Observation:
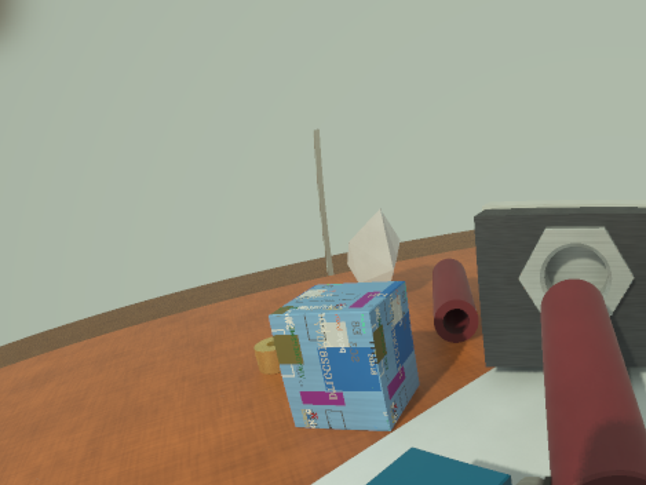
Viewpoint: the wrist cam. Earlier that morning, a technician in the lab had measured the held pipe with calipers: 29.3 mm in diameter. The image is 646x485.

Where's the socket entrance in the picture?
(575, 278)
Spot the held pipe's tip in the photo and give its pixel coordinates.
(572, 309)
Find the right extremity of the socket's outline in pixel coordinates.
(607, 285)
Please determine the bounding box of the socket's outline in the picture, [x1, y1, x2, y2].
[544, 247, 607, 308]
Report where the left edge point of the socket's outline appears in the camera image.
(544, 272)
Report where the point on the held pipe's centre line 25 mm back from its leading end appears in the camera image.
(577, 334)
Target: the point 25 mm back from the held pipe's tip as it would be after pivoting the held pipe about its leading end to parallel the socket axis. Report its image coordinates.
(569, 328)
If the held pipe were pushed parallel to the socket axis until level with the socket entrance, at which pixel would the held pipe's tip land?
(576, 293)
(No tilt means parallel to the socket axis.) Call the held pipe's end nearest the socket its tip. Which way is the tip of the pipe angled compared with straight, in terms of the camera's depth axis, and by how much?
Toward the camera, 4.0°
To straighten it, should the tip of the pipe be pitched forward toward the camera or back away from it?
The tip should be pitched back away from the camera.
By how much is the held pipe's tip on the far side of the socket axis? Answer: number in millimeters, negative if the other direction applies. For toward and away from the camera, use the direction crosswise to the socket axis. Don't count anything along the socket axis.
7.6
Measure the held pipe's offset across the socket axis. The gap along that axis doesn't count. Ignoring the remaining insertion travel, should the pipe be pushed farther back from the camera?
No.
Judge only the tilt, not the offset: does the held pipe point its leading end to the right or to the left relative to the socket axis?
left
